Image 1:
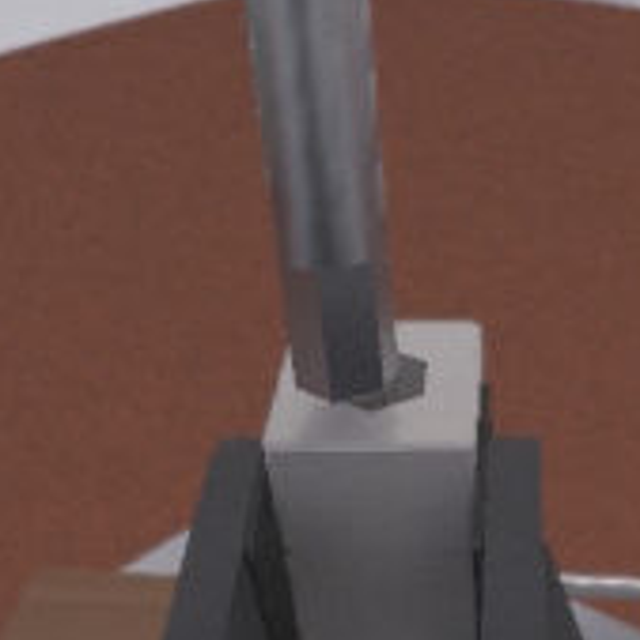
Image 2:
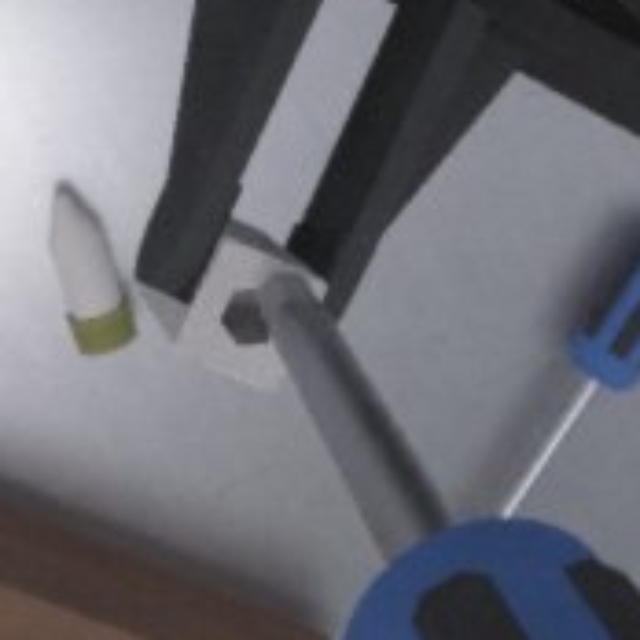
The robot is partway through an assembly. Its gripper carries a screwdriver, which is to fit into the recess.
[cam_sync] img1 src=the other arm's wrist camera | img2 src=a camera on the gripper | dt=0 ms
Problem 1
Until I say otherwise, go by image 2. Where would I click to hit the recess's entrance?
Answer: (252, 316)

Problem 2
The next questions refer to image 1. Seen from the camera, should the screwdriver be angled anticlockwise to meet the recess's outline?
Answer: Yes

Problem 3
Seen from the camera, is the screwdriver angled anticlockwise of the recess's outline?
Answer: No

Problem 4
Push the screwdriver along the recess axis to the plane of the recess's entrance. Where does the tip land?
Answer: (351, 414)

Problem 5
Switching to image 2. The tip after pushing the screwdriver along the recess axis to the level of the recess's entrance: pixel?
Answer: (277, 290)

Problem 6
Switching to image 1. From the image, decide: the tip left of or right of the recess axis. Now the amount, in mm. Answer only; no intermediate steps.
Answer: 2 mm left

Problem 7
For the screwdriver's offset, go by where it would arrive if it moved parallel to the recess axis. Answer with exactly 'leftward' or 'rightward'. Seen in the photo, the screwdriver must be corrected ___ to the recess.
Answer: rightward

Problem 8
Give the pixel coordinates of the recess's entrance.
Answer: (376, 378)

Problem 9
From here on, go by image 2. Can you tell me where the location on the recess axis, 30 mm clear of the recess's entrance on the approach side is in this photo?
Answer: (314, 384)

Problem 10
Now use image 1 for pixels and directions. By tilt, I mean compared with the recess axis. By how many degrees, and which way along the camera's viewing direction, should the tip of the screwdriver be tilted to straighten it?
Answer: 8° away from the camera

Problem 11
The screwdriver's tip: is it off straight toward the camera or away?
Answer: Toward, by 8°.

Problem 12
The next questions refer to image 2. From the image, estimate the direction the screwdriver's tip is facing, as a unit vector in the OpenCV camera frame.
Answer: [-0.21, -0.35, 0.91]

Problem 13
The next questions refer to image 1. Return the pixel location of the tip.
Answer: (348, 382)

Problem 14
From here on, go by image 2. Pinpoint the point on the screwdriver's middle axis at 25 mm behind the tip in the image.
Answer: (330, 379)

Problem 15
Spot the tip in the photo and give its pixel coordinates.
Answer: (282, 295)

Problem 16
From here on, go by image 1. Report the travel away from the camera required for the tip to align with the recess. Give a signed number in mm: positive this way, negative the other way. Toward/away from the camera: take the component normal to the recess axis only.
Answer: 4

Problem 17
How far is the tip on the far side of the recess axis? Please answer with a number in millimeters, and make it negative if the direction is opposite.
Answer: -4
